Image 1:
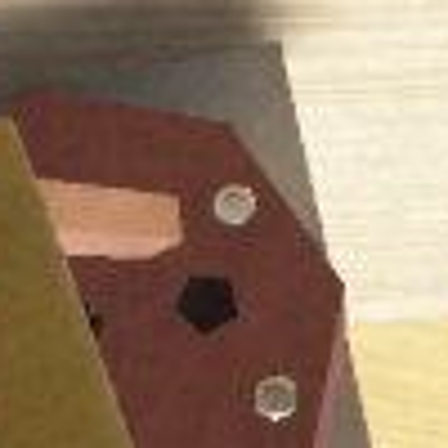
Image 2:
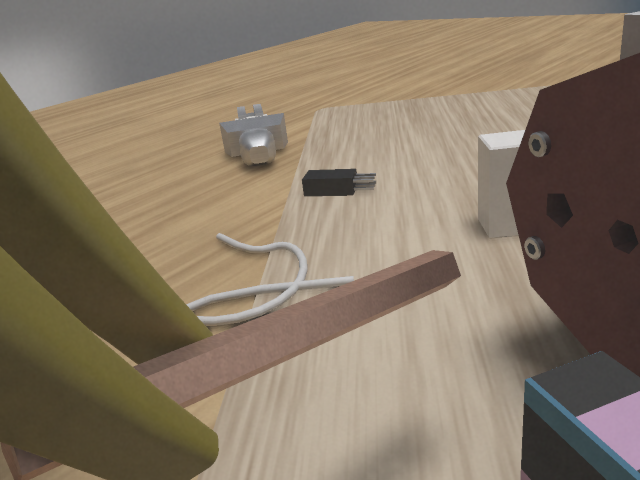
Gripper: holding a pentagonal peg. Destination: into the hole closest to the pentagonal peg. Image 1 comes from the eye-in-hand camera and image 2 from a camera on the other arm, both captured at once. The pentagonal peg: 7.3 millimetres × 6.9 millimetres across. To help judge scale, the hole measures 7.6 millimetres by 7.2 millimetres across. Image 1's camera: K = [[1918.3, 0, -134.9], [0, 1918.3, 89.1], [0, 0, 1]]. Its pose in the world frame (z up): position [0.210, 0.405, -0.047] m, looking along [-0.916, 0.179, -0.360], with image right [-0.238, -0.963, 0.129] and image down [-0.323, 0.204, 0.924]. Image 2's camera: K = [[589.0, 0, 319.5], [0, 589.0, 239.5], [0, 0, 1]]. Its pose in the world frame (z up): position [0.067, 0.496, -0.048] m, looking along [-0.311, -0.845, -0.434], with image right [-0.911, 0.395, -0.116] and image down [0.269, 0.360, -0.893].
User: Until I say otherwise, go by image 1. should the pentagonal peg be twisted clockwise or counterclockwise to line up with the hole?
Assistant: counterclockwise
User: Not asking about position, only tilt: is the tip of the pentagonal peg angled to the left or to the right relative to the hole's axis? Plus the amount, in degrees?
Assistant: right, 17°
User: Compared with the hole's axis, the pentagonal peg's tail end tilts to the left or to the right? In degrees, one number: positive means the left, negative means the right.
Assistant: 17
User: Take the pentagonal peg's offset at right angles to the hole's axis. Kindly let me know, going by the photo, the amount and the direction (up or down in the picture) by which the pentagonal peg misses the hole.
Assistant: Up, 2.1 mm
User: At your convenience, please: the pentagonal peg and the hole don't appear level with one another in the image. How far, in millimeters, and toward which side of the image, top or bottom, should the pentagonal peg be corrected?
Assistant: Toward the bottom, 2.1 mm
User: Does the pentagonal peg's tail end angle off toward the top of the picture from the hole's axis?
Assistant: no
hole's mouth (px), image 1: (207, 302)
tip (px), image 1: (153, 222)
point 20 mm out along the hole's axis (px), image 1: (193, 261)
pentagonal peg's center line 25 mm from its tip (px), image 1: (50, 213)
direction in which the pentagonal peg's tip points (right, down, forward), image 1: [0.51, 0.09, 0.85]
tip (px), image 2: (444, 266)
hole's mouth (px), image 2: (558, 209)
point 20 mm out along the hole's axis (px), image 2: (476, 235)
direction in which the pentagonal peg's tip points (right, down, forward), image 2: [0.74, -0.23, 0.63]
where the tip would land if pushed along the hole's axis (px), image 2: (568, 225)
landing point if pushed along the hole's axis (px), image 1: (178, 286)
